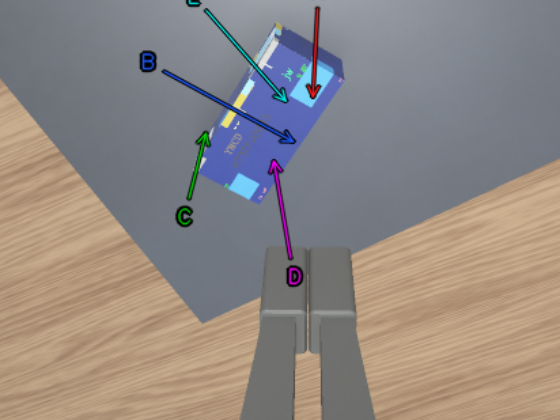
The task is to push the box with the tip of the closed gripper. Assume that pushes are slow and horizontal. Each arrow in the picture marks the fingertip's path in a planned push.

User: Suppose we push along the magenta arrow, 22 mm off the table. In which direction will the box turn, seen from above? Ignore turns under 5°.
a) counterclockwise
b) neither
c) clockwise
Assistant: c
